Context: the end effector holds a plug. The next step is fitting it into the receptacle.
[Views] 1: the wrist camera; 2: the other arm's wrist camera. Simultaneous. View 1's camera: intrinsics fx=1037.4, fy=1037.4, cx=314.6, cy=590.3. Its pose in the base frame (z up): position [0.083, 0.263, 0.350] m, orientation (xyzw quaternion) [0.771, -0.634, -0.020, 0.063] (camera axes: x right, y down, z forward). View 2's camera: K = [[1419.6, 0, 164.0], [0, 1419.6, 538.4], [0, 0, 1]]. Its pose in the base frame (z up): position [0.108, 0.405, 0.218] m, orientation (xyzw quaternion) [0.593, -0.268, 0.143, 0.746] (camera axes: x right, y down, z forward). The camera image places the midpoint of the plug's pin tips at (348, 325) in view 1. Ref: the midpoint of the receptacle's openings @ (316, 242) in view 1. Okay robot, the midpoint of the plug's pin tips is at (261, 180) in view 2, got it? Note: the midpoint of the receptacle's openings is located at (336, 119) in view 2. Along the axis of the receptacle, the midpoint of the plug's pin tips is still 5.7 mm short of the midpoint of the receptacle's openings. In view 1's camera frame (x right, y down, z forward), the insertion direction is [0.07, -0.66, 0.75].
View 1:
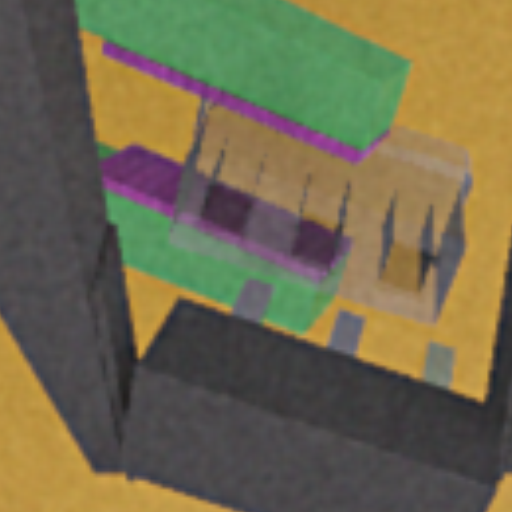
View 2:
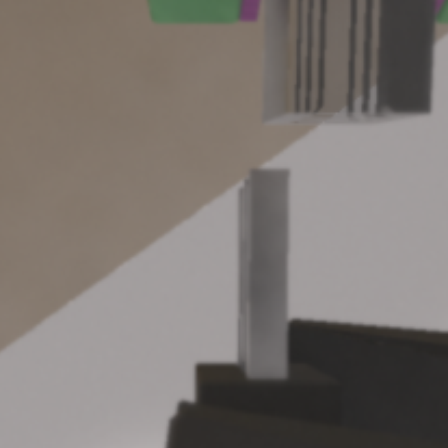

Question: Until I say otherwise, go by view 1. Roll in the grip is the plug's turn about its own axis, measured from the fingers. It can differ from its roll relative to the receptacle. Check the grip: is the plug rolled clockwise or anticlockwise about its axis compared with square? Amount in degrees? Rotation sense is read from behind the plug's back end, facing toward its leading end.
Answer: clockwise, 16.4 degrees
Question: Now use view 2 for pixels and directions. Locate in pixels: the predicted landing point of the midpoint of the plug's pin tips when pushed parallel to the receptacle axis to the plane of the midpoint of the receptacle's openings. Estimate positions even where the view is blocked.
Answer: (262, 121)
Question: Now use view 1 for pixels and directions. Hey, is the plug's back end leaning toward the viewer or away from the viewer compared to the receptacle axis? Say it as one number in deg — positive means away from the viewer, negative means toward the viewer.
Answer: -1.0
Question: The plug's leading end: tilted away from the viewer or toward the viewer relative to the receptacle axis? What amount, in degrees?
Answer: away, 1.0 degrees
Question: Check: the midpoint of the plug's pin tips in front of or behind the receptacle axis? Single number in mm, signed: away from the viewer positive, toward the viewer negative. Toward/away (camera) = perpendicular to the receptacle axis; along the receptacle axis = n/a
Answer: +7.7
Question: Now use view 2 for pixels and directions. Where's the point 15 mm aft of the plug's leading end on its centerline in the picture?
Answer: (259, 329)
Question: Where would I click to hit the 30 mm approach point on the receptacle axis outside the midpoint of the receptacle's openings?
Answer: (326, 428)
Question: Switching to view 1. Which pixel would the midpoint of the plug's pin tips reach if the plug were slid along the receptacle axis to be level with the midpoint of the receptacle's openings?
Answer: (350, 305)
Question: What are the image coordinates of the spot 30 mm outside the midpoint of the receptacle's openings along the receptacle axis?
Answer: (296, 360)
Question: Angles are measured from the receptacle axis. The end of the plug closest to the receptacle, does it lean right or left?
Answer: It leans right.
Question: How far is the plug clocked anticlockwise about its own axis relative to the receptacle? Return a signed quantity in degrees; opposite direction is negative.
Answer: +0.3
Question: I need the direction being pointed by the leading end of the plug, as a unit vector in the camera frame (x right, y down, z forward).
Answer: [0.16, -0.63, 0.76]
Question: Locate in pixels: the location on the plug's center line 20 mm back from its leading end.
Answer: (324, 403)
